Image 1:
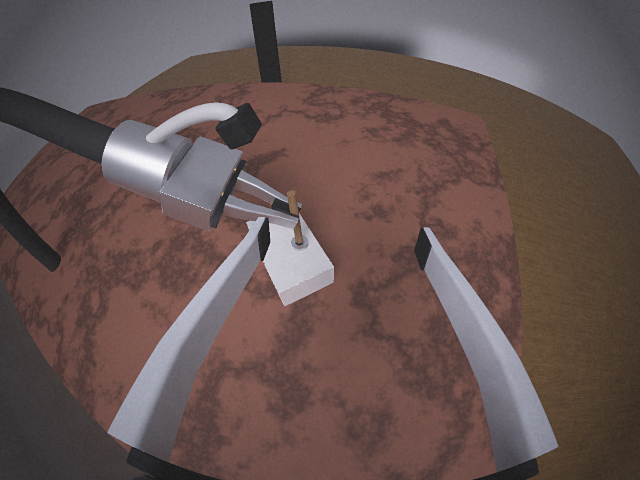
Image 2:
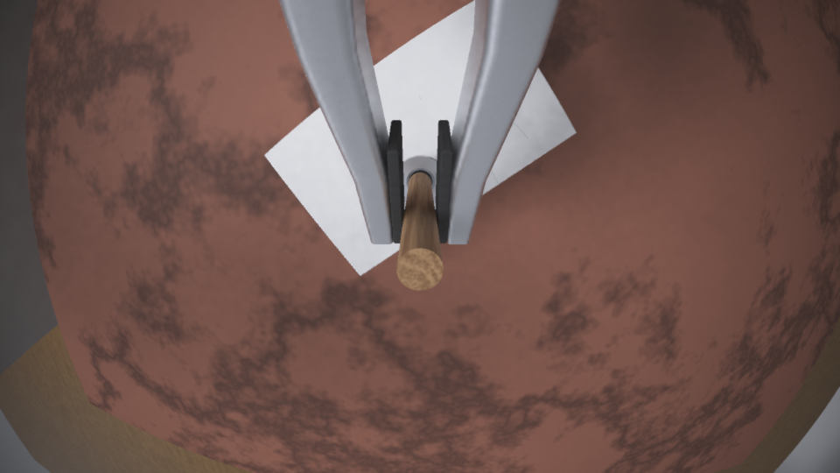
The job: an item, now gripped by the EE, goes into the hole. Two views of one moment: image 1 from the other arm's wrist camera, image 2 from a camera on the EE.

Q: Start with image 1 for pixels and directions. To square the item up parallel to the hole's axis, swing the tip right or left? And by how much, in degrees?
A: 0 deg

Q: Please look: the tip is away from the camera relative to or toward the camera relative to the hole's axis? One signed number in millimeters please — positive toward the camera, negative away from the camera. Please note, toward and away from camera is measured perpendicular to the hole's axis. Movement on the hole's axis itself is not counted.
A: 0

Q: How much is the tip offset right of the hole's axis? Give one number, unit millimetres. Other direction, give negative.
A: 0

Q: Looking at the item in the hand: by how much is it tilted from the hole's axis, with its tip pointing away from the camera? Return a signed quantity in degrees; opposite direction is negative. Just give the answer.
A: 0
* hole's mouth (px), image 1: (299, 241)
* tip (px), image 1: (299, 240)
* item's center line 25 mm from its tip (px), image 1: (296, 226)
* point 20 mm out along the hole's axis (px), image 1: (297, 231)
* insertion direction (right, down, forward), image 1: [0.04, 0.58, 0.82]
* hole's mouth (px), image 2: (420, 182)
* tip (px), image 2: (420, 183)
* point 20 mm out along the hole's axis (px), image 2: (420, 194)
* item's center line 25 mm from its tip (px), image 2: (420, 200)
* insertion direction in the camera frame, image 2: [0.00, -0.35, 0.94]
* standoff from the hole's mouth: 3 mm
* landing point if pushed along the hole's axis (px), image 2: (420, 181)
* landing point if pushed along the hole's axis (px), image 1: (299, 241)
